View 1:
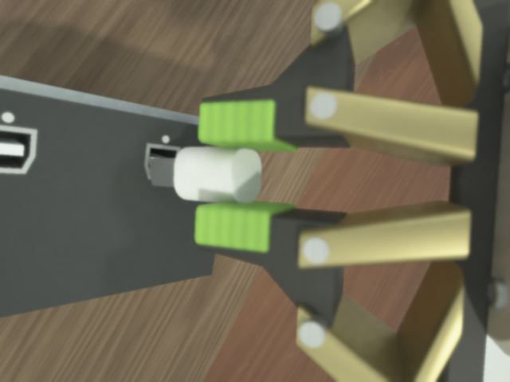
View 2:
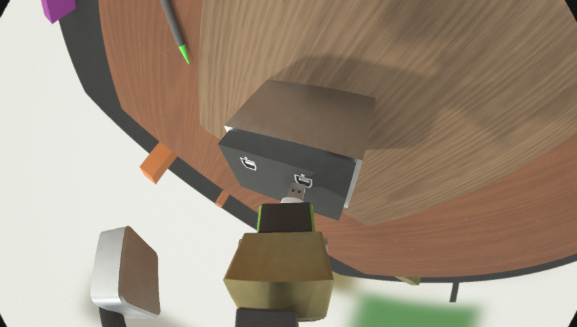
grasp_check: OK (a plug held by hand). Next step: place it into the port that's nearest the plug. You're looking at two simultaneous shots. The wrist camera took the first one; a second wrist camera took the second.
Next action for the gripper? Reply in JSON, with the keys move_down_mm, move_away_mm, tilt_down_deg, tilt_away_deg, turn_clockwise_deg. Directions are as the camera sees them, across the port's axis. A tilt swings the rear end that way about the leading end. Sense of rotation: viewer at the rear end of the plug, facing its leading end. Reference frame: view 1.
{"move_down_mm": -2.8, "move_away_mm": 1.2, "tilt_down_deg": 12, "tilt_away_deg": -8, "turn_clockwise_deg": 0}
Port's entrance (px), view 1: [162, 162]
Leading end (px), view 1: [160, 172]
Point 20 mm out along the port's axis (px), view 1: [202, 176]
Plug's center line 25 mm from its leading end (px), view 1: [231, 175]
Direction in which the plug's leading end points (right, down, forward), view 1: [-0.82, -0.06, 0.56]
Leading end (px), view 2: [298, 187]
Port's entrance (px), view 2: [303, 181]
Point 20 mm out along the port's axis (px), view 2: [289, 212]
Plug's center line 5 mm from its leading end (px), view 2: [296, 194]
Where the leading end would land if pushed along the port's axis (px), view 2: [300, 182]
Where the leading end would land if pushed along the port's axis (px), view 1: [155, 170]
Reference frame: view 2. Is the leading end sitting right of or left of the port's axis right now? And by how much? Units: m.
Left, 0.0012 m
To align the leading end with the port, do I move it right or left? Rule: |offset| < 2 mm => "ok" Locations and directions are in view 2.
ok
